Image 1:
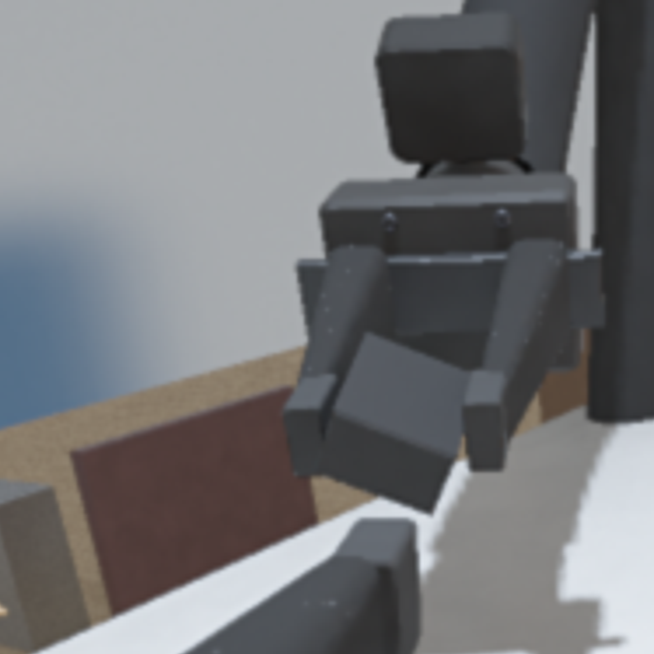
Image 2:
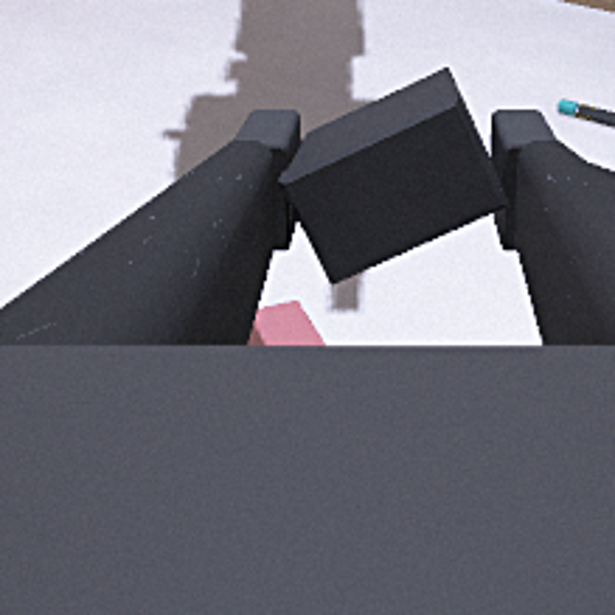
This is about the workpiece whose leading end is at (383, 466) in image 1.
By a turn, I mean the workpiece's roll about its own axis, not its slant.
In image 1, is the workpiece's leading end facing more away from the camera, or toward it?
toward

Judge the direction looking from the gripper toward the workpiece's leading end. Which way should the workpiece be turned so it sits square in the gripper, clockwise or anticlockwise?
clockwise

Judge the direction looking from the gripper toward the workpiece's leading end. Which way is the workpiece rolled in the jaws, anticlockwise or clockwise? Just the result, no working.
anticlockwise
